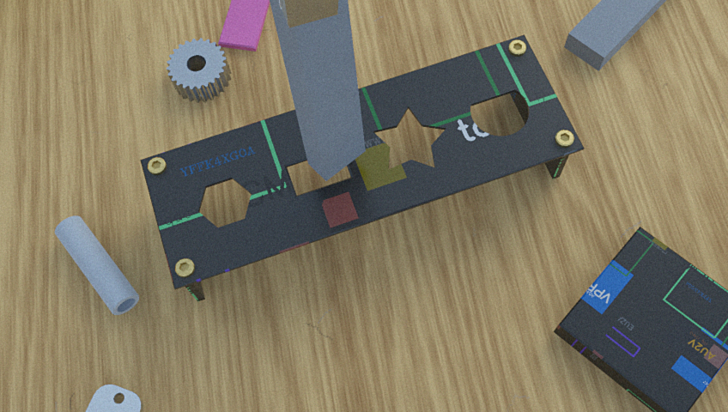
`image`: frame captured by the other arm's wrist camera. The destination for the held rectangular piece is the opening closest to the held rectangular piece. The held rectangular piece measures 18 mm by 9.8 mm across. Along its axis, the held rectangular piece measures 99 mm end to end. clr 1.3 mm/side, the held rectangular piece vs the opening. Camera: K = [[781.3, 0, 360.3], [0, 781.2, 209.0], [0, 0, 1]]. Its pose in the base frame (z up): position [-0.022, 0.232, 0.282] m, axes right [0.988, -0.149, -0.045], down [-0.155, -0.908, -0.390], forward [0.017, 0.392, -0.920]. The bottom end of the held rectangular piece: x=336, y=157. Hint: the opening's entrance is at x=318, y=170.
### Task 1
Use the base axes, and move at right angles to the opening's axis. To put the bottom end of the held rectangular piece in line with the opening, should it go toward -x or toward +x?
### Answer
-x
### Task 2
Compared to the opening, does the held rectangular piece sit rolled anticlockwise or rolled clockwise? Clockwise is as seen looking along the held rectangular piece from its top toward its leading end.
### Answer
anticlockwise
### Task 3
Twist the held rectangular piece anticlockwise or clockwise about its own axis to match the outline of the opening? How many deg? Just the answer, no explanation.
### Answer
clockwise, 22°
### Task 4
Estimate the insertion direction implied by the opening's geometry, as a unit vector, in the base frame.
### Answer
[0.00, 0.00, -1.00]
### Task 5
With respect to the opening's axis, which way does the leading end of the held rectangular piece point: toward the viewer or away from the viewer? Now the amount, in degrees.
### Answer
toward, 7°
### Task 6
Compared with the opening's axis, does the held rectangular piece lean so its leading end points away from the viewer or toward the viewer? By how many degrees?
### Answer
toward, 7°
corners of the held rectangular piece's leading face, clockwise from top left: x=308, y=163, x=347, y=134, x=365, y=150, x=326, y=181
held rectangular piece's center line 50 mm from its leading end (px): x=320, y=63
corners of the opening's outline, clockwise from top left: x=286, y=165, x=340, y=147, x=351, y=176, x=296, y=194
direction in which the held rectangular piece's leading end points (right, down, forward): [0.07, 0.49, 0.87]
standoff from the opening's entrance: 8.8 mm
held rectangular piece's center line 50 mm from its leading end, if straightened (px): x=324, y=79
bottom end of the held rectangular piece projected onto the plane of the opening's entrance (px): x=338, y=168
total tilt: 7°
